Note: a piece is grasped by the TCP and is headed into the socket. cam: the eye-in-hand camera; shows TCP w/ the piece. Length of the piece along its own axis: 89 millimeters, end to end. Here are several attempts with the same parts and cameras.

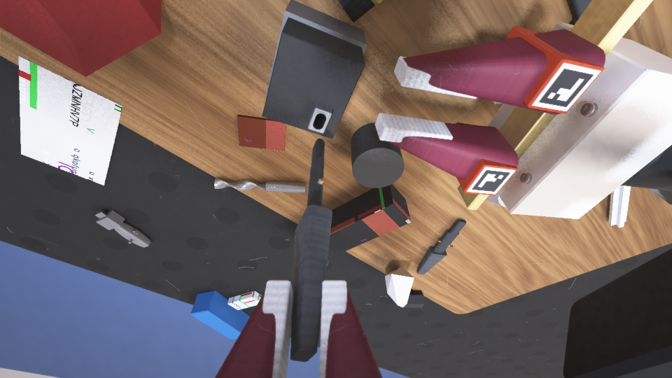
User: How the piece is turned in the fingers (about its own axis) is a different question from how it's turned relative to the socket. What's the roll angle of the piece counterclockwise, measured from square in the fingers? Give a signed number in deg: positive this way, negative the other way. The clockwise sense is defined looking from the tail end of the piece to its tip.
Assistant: -22
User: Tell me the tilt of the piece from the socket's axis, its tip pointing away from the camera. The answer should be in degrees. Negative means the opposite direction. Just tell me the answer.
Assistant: 0
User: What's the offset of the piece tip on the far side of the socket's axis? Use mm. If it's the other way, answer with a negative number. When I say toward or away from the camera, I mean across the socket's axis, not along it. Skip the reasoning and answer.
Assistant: 6.4
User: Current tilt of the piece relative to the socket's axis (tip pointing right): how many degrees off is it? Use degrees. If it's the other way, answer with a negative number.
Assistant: 0
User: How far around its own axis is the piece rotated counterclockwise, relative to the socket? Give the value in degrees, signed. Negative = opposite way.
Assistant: -1
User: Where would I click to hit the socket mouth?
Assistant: (319, 121)
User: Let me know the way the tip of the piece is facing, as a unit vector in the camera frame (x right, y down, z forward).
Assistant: [0.00, -0.69, 0.73]

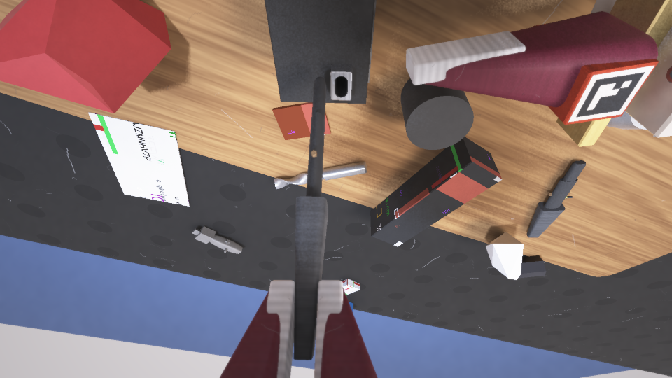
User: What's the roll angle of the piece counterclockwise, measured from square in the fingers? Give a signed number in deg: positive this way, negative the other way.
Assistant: 1
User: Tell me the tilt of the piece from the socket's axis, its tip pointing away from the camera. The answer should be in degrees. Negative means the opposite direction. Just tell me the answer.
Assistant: -22
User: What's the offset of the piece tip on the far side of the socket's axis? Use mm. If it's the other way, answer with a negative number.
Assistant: -2.3
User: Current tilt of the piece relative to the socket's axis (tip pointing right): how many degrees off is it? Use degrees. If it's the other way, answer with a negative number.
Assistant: -4
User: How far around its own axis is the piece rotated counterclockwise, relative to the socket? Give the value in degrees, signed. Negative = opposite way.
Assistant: 0
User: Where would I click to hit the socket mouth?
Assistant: (341, 87)
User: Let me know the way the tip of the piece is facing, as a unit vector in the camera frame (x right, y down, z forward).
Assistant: [0.03, -0.94, 0.34]

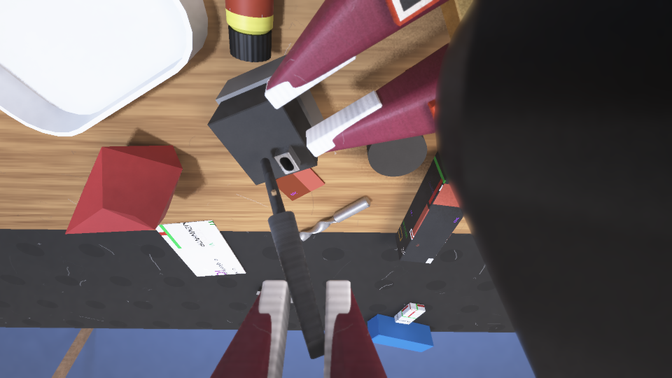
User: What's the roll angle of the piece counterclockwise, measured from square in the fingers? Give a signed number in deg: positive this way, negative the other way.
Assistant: 4
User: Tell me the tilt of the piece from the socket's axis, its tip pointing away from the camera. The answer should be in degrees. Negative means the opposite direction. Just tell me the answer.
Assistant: 12
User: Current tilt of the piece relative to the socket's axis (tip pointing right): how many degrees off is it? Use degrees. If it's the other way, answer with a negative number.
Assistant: -16
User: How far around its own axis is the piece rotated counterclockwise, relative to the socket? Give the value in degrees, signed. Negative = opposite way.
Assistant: -19
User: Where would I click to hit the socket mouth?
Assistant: (286, 164)
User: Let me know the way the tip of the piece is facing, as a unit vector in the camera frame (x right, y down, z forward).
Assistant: [-0.32, -0.57, 0.76]

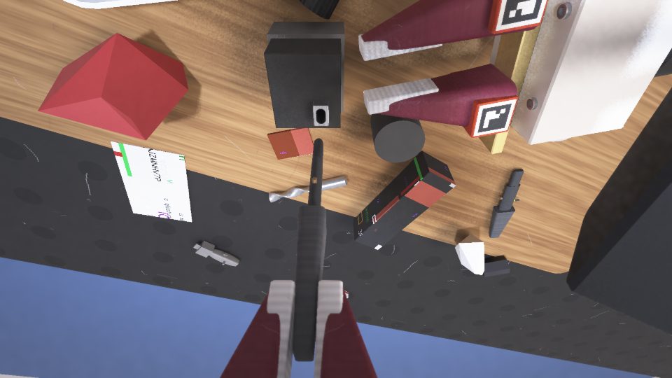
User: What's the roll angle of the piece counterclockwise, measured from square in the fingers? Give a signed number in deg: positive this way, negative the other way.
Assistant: 0
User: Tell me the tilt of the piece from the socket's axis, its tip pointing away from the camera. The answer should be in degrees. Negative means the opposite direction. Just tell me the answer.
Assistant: 0
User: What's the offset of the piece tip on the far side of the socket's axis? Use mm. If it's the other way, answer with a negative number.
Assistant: 0.0
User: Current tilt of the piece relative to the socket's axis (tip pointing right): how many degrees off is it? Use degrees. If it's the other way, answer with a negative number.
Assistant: 0
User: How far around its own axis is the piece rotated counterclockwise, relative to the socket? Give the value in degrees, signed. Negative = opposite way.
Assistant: 0
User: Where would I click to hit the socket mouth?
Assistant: (320, 116)
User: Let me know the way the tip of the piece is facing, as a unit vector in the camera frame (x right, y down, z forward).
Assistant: [0.00, -0.69, 0.73]

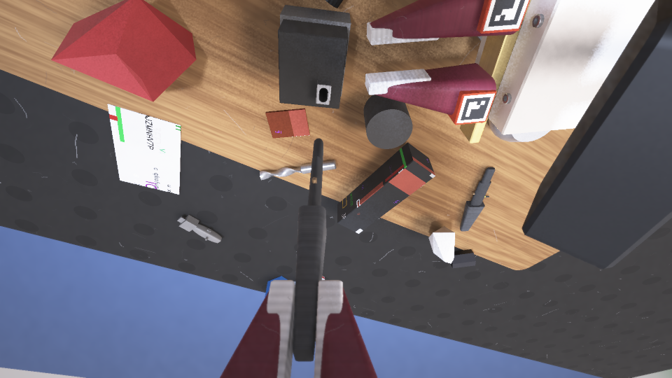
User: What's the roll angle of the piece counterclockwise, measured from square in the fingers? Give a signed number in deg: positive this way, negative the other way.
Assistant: 0
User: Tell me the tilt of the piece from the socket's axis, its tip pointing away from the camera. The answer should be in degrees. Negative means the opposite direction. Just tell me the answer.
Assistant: 0
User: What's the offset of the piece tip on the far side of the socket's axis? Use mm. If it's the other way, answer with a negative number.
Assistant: 1.3
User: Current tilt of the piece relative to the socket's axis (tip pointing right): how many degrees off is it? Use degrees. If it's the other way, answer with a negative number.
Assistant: 0
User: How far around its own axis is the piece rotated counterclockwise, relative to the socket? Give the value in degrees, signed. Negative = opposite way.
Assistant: 6
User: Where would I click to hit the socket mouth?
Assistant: (323, 95)
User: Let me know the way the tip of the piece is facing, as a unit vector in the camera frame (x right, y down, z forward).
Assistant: [0.00, -0.69, 0.73]
